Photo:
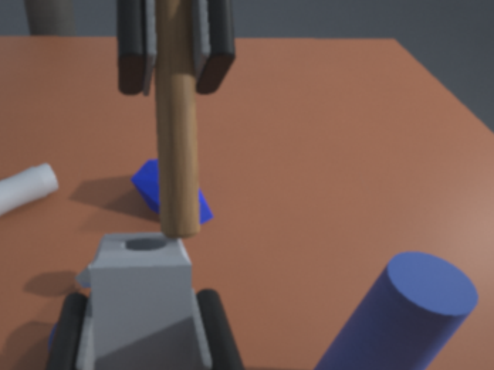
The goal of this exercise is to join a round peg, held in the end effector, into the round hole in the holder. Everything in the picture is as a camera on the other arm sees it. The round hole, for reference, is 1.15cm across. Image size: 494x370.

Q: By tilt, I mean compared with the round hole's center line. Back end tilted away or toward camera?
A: away
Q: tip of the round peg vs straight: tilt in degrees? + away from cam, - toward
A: -4°
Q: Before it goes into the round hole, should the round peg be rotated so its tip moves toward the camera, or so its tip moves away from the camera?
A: It should be rotated so its tip moves away from the camera.
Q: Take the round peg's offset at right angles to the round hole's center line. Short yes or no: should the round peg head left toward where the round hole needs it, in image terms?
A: Yes
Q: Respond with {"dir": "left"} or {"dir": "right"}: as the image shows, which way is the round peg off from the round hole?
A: {"dir": "right"}
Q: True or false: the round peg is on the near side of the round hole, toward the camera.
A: False
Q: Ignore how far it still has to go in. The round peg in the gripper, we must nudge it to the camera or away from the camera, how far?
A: To the camera, 3.5 mm.
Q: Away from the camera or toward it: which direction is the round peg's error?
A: Away from the camera.
